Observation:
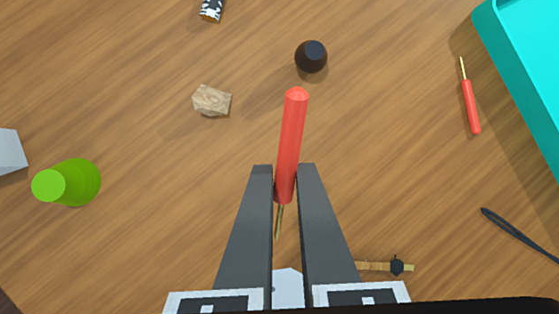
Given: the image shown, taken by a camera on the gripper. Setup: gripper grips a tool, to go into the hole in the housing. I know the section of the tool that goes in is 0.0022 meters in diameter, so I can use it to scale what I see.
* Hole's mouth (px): x=271, y=289
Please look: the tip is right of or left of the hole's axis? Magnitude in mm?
0 mm
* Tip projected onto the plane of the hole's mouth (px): x=271, y=289
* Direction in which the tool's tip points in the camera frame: [-0.14, 0.84, 0.52]
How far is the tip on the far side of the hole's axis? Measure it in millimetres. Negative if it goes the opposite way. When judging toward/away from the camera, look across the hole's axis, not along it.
0
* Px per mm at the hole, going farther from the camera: 2.0
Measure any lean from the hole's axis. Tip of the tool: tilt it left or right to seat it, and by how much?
Right by 2°
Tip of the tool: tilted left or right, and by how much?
Left by 2°
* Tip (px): x=276, y=240
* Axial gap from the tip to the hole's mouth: 26 mm
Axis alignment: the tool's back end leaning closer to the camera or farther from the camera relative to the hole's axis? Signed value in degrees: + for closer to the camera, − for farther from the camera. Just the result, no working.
4
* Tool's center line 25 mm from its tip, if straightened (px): x=280, y=186
